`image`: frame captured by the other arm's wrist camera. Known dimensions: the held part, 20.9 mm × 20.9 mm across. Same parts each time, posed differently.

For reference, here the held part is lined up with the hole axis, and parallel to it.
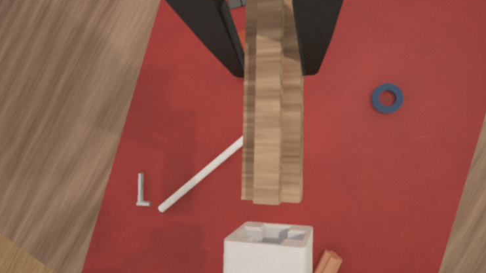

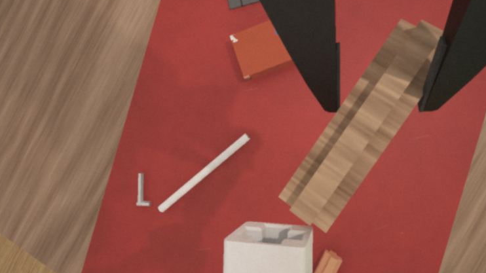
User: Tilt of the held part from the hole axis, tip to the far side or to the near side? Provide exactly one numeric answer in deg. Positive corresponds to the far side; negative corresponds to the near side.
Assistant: 5
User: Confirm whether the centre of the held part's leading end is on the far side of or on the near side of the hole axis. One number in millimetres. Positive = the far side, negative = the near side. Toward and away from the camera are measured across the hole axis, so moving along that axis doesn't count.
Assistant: 4.0
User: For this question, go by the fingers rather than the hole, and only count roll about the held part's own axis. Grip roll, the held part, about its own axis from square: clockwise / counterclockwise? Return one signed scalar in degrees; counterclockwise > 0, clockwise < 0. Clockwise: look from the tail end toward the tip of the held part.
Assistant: 0
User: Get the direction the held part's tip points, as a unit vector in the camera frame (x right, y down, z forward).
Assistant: [-0.56, 0.83, 0.05]
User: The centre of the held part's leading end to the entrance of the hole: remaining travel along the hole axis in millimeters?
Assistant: 6.8 mm

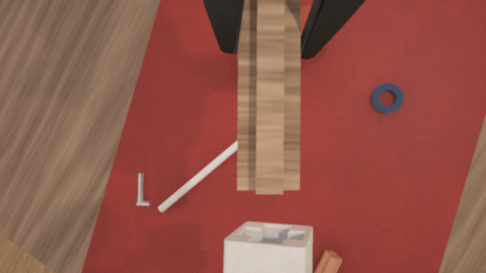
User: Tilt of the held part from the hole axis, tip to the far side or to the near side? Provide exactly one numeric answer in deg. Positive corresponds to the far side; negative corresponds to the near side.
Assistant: 4
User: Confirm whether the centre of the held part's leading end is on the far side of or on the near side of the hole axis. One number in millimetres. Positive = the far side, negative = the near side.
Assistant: -6.2
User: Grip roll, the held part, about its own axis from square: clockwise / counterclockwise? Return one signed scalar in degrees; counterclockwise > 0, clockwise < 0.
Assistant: -8
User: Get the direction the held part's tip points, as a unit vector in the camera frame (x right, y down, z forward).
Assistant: [-0.01, 1.00, -0.01]
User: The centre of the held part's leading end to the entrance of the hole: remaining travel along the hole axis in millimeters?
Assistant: 16.9 mm
